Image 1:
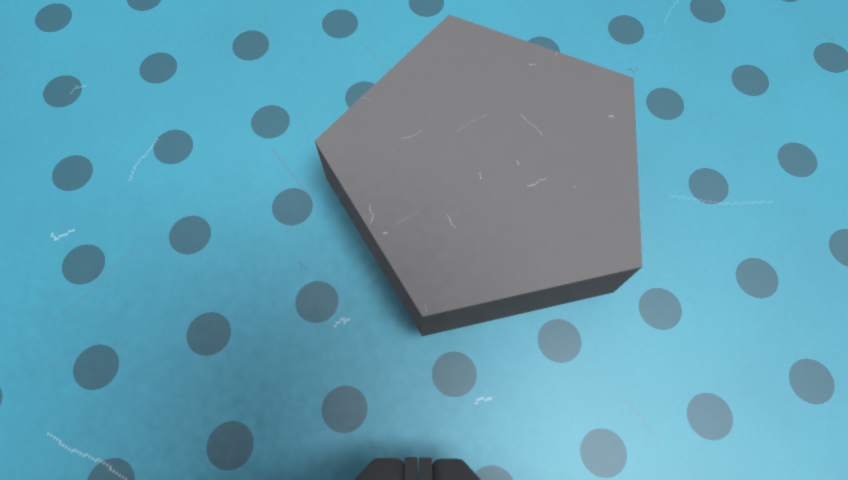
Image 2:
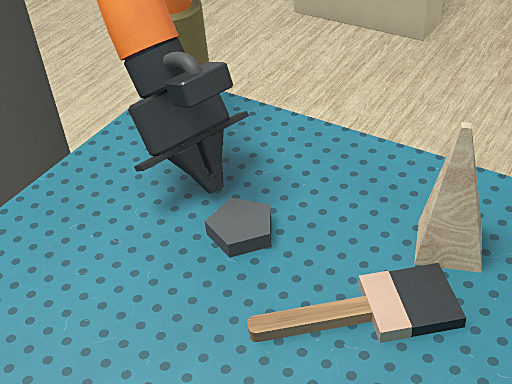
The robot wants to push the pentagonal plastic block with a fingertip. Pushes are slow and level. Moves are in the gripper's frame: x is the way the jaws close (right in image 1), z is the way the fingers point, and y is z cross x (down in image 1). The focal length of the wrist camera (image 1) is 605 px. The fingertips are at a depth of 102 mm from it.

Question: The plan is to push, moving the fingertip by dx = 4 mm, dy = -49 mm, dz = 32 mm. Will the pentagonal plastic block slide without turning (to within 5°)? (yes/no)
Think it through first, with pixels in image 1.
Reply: The push goes from (418, 477) to (441, 165).
In image 1, it goes mostly up.
The center of mass is at (487, 174).
The push's line passes left of the center of mass.
Pushing up, left of the center of mass, turns it clockwise.
Answer: no
